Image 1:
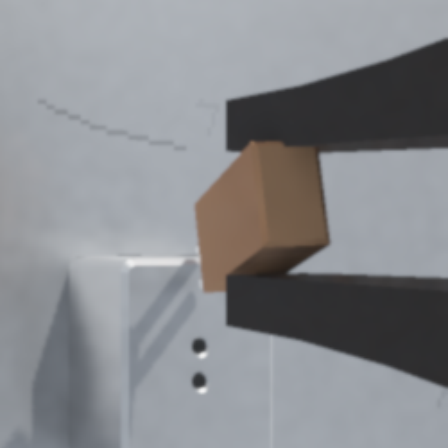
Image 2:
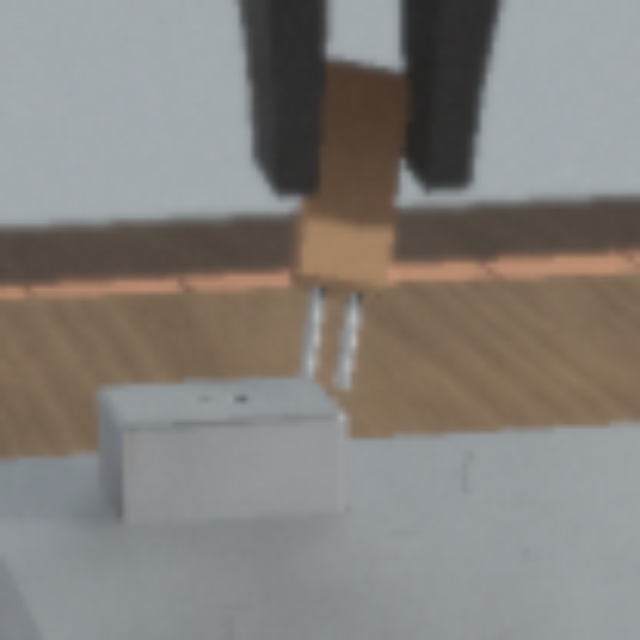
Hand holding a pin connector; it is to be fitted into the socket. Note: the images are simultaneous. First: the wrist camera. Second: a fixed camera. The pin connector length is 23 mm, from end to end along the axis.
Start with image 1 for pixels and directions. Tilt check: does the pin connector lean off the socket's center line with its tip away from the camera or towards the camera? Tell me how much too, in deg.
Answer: Away, 27.4°

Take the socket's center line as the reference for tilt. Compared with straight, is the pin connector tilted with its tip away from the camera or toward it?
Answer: It's tilted with its tip away from the camera.

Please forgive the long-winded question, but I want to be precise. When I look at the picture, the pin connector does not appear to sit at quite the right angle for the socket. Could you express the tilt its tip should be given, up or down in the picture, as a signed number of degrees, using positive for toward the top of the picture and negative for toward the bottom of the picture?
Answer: +9.8°

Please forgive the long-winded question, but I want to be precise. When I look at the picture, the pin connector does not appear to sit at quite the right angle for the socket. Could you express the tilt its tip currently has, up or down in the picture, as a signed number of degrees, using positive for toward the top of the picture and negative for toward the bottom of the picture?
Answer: -9.8°

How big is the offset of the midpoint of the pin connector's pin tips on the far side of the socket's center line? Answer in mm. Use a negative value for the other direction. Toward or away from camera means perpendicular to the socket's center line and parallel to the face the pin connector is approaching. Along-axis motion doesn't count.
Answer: -1

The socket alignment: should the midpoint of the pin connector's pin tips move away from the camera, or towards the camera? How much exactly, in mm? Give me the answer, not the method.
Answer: Away, 1 mm

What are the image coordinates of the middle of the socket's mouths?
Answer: (200, 364)

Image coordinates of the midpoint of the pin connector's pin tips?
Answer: (204, 266)

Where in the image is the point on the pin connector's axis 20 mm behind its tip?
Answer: (277, 203)

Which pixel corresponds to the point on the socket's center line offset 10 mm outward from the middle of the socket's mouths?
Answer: (302, 380)

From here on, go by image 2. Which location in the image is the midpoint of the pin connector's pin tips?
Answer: (324, 383)

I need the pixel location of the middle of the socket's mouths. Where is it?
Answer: (221, 399)

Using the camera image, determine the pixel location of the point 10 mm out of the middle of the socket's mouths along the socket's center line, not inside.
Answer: (218, 255)

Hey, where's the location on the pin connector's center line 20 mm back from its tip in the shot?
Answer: (360, 109)

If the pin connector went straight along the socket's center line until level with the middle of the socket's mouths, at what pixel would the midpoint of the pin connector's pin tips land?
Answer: (324, 393)

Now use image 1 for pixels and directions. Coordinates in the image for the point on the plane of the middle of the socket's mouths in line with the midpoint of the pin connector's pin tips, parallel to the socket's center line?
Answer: (198, 265)

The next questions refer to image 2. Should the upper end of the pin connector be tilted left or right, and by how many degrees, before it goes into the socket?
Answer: Left, 8.0 degrees

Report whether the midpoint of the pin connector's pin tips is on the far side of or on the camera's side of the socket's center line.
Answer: Far side

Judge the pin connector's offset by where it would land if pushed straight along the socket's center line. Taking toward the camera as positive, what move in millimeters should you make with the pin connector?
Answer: 1 mm
